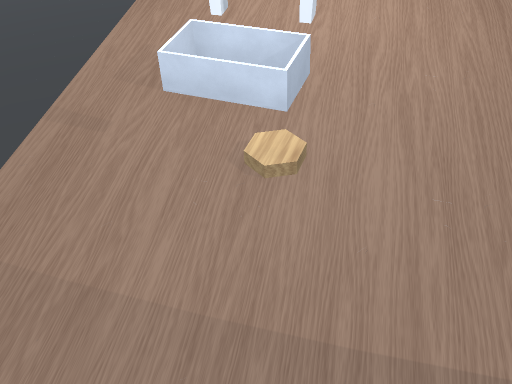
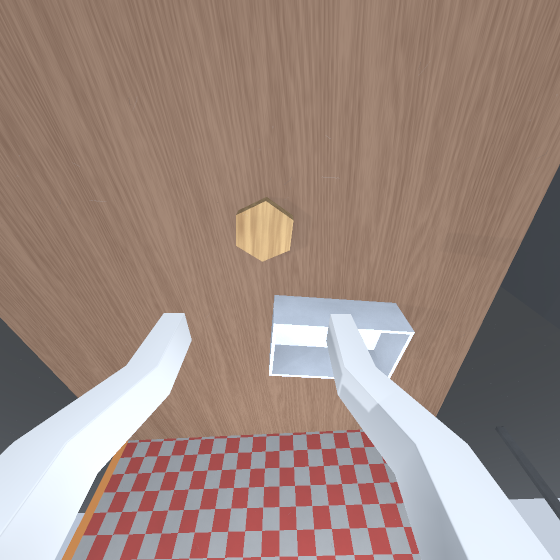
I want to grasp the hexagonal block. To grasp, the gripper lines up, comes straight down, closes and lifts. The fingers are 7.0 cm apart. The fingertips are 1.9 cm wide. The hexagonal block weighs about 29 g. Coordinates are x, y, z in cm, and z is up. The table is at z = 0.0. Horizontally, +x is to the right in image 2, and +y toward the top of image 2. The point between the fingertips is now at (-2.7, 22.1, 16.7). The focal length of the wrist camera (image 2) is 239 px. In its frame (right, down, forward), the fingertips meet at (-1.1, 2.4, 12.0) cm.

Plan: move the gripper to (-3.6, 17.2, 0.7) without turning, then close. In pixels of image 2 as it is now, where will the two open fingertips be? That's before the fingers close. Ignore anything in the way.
(233, 261) and (293, 261)

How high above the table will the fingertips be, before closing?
0.7 cm

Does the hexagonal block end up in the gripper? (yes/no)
no

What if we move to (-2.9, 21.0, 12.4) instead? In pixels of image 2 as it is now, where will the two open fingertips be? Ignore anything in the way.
(209, 293) and (313, 294)

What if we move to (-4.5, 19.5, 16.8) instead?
(164, 363) and (291, 364)

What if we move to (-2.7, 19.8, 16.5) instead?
(197, 355) and (323, 356)

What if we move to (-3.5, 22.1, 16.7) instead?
(172, 327) and (312, 327)
